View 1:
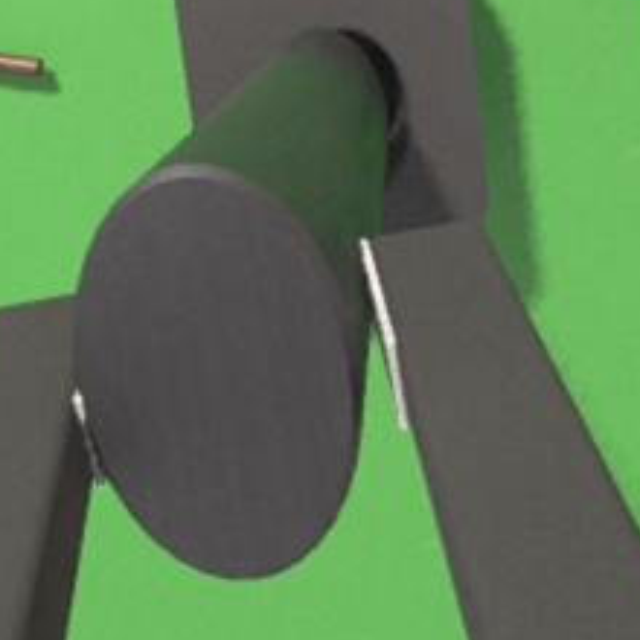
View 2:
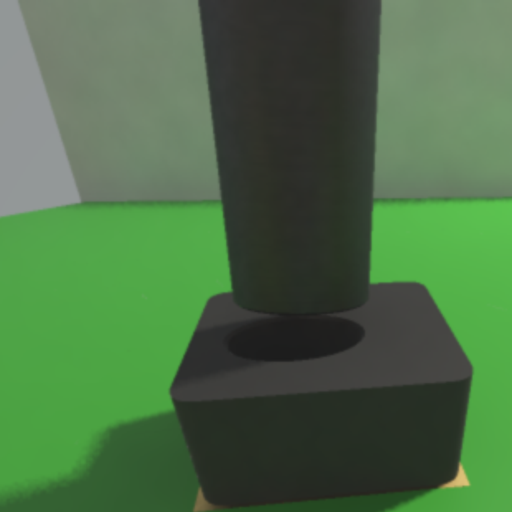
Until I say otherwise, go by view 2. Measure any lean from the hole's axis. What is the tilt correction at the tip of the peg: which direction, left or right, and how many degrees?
Right, 4°
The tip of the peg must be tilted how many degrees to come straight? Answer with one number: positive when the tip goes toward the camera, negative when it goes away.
-4°
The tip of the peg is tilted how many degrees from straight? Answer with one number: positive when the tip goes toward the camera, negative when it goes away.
+4°
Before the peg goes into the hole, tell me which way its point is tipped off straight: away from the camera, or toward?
Toward
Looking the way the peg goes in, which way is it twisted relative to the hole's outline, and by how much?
Counterclockwise, 3°
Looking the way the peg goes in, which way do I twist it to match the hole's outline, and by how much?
Clockwise, 3°
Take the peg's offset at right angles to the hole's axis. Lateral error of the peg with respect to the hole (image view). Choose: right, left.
Right
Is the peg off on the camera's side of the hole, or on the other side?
the other side
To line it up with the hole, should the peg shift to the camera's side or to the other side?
the camera's side
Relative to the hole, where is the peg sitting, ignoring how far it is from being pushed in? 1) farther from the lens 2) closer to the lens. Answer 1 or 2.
1
